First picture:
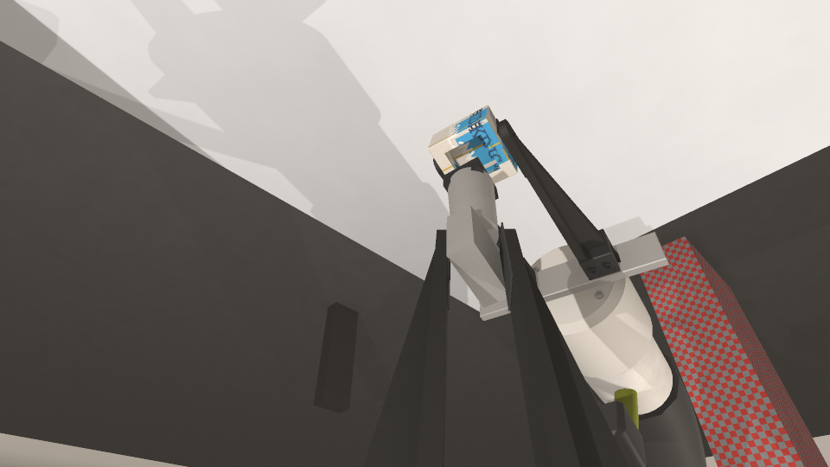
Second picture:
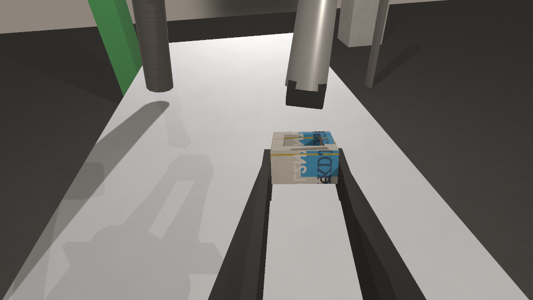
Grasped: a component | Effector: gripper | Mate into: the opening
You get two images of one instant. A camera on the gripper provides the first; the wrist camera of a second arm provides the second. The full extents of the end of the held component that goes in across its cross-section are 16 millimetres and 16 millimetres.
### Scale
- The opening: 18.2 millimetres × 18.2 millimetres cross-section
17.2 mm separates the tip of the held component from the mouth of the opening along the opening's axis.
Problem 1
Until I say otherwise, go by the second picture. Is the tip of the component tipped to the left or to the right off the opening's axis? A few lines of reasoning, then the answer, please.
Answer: Tip at (303, 104)
30 mm back along its center line: (313, 32)
If it were straight, that would be at (303, 32)
The difference has a component of 10.3 px to the right
At about 2.42 px/mm, that's 10.3 / 2.42 = 4.3 mm
Its rear end leans asin(4.3 / 30) = 8° that way, so its tip points to the left
Answer: left
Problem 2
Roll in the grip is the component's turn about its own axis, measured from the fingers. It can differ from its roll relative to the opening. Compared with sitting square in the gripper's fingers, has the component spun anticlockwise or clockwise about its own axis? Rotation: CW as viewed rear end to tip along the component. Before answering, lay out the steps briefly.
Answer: Across its tip, its midline runs from (286, 102) to (319, 105)
Square in the fingers, that would run from (288, 100) to (318, 107)
So it's rolled about 30° anticlockwise
Answer: anticlockwise
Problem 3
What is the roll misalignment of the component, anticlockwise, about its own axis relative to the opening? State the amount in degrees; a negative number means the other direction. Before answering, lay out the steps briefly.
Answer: Across its tip, its midline runs from (286, 102) to (319, 105)
Matched to the opening, that would run from (286, 102) to (319, 105)
So it's rolled about 0°
Answer: 0
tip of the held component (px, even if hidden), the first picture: (469, 180)
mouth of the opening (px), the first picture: (472, 160)
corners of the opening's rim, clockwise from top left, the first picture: (444, 153), (480, 134), (500, 168), (464, 185)
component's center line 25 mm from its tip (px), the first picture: (472, 209)
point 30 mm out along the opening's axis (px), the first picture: (466, 194)
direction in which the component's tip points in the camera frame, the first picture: [0.06, -0.52, 0.85]
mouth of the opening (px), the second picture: (302, 139)
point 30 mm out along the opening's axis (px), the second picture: (302, 74)
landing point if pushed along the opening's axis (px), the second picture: (302, 140)
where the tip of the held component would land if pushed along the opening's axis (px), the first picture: (473, 162)
